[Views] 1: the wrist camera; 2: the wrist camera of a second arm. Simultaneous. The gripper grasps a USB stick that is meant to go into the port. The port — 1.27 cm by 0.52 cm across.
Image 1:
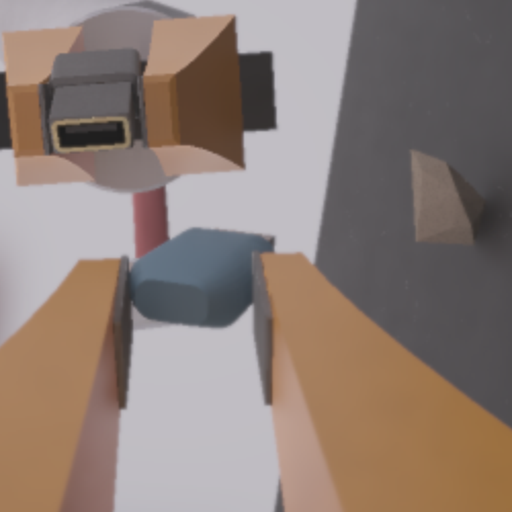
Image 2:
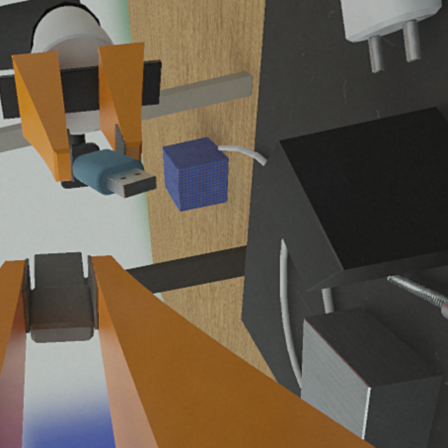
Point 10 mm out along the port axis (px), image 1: (87,163)
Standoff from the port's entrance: 12.6 mm
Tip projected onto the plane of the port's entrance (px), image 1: (238,204)
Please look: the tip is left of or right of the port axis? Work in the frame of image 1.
Right
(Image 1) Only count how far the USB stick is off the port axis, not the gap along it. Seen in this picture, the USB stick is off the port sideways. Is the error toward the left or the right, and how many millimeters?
Toward the right, 28.2 mm
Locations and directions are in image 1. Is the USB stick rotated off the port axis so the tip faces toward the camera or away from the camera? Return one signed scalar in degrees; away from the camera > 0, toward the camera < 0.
25.0
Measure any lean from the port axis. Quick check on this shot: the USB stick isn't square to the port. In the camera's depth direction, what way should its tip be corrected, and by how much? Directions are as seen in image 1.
Toward the camera, 25.0°
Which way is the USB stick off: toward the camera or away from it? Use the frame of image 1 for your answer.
Away from the camera, 16.8 mm.
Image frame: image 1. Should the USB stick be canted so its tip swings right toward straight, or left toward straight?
Left
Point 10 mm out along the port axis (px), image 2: (56,235)
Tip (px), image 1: (243,243)
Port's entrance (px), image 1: (91,134)
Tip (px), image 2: (140,187)
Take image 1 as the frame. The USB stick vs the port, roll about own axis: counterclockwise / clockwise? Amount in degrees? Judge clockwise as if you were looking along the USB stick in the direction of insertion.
2.2° clockwise
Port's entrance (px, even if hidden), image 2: (58,259)
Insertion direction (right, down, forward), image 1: [-0.01, -0.56, 0.83]
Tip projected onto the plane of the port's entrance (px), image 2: (148,216)
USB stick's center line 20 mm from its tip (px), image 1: (211,269)
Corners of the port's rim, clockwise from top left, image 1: (55,125), (123,120), (126,143), (59,148)
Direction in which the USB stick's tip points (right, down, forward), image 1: [0.35, -0.15, 0.92]
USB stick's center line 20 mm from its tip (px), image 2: (110,172)
